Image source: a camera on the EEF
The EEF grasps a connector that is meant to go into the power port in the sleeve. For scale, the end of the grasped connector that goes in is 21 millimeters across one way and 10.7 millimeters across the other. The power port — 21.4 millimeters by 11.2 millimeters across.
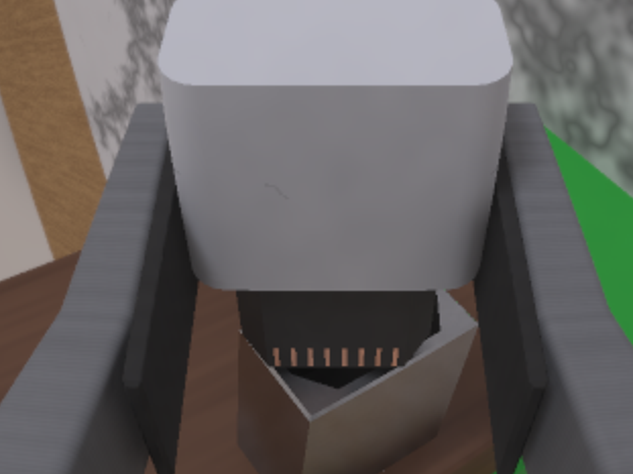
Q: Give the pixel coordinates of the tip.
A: (336, 328)
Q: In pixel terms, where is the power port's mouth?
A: (362, 326)
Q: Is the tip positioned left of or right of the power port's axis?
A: Left
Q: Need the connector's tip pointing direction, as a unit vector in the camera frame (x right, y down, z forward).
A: [0.00, 0.79, 0.61]
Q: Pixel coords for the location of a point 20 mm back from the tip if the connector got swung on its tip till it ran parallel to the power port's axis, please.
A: (355, 207)
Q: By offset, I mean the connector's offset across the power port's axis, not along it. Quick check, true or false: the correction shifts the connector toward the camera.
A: False
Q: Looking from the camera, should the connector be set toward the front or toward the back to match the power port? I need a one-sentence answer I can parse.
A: It should be set toward the back.
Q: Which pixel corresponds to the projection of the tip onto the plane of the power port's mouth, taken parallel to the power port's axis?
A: (333, 342)
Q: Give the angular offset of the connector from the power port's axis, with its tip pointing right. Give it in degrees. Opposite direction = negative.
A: 5
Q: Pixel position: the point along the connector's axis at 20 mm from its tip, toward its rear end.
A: (335, 209)
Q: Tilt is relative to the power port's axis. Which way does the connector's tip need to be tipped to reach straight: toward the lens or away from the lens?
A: Toward the lens, by 2°.
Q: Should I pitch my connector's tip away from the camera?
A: No.
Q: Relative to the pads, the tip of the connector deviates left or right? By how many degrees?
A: 0 degrees
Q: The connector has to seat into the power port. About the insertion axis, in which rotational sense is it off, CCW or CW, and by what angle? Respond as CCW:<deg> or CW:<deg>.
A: CW:36
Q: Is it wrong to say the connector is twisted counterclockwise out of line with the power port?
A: Yes
